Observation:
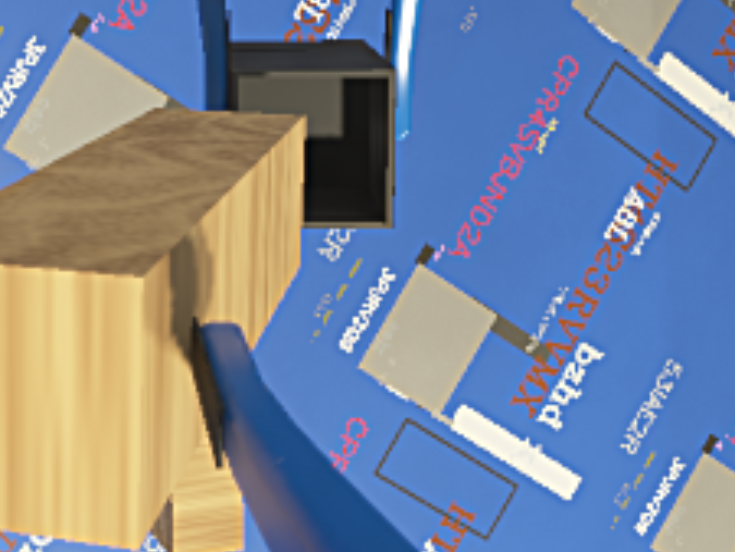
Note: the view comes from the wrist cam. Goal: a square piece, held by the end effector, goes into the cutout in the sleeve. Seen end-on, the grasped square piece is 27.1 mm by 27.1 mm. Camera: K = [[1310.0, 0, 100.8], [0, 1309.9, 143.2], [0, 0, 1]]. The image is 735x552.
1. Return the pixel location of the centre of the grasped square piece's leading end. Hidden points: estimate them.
[226, 186]
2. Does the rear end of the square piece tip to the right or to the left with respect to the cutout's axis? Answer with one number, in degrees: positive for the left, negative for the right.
11
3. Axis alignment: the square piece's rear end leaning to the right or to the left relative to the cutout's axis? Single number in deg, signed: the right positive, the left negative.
-11
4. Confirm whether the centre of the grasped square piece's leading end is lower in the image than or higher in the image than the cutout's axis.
lower
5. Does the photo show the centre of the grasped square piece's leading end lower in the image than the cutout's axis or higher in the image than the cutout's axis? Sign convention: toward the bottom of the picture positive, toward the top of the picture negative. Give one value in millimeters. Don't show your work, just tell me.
2.8
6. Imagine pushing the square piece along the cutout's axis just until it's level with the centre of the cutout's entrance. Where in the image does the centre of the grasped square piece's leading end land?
[226, 162]
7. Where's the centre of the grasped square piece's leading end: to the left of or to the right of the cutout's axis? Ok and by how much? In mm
16.7 mm left
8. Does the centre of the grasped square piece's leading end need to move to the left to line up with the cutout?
no
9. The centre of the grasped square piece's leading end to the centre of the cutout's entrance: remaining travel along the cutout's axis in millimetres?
Can't tell exactly from nearly end-on: roughly 6 to 33 mm. A side view would help.
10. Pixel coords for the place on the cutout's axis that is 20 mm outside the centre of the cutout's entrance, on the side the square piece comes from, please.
[320, 169]
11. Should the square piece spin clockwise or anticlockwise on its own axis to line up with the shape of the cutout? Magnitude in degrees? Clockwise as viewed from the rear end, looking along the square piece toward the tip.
2 degrees anticlockwise
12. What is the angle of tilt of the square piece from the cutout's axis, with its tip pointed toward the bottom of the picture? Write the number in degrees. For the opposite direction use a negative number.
0
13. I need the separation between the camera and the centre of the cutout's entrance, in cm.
25.9 cm
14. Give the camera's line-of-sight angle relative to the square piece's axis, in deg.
15
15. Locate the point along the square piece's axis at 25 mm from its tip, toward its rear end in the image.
[197, 215]
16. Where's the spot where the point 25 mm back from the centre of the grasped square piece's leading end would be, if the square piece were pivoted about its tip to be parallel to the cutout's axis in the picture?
[227, 218]
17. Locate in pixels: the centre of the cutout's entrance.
[312, 150]
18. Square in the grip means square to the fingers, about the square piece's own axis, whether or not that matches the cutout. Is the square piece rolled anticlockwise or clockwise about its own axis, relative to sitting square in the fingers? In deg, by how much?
0 degrees
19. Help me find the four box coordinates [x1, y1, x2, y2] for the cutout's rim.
[238, 76, 389, 222]
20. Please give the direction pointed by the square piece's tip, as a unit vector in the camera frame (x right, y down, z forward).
[0.28, -0.15, 0.95]
